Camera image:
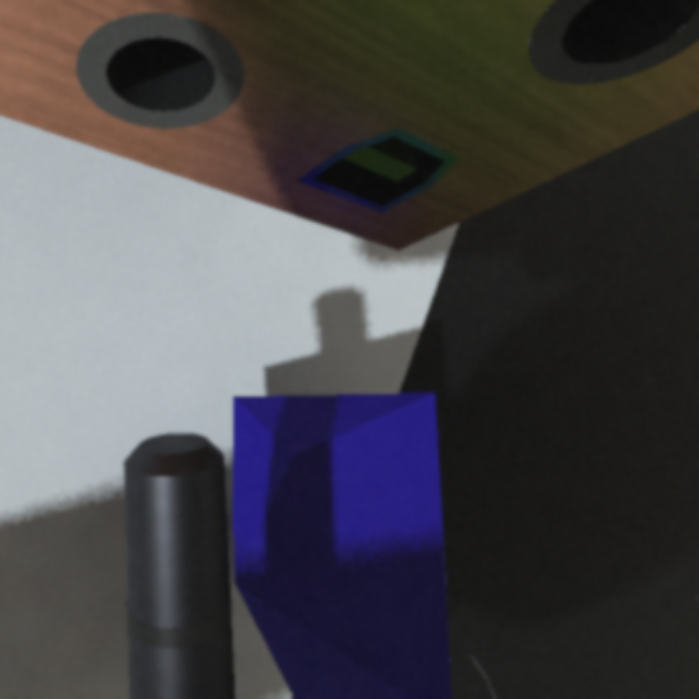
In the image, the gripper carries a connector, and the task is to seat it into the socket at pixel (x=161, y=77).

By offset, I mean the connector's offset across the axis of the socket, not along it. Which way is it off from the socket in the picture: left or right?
Right
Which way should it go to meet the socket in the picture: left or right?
Left
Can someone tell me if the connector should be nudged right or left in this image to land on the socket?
It should be nudged left.
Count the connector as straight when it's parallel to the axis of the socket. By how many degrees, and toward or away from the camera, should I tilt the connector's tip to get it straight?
24 degrees, away from the camera.
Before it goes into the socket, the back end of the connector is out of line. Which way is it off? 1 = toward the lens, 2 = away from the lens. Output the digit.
2
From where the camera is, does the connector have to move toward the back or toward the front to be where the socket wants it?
front
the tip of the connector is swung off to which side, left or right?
left
